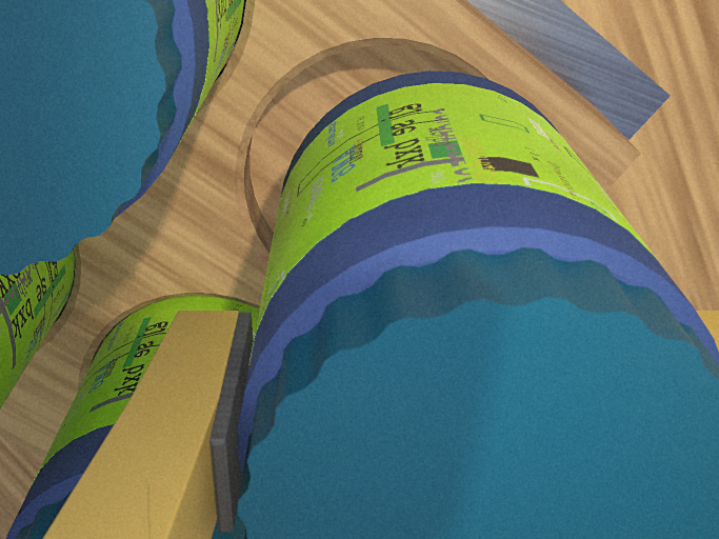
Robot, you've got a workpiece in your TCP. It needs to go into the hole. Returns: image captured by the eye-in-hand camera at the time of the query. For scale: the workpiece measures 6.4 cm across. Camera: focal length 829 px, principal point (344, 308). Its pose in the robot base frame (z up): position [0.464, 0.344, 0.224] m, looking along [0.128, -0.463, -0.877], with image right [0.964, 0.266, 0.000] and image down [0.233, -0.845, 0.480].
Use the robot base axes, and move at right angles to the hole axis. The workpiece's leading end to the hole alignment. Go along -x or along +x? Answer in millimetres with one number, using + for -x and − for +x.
8.8

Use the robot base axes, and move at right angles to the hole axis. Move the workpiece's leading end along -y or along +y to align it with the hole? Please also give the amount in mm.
2.7 mm -y

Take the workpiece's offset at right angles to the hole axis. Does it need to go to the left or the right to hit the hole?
left

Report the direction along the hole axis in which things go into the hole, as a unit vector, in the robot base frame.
[0.00, 0.00, -1.00]

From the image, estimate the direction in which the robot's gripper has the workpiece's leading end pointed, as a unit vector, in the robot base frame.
[0.00, 0.00, -1.00]

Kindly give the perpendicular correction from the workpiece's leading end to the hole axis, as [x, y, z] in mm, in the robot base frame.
[-8.8, -2.7, 0.0]
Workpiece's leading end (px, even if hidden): (427, 219)
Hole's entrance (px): (381, 189)
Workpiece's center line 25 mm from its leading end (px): (439, 270)
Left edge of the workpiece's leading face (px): (292, 243)
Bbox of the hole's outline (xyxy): [243, 47, 519, 310]
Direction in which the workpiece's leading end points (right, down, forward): [0.00, -0.48, 0.88]
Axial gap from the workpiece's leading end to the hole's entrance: 19.0 mm
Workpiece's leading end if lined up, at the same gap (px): (385, 220)
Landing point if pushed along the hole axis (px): (420, 188)
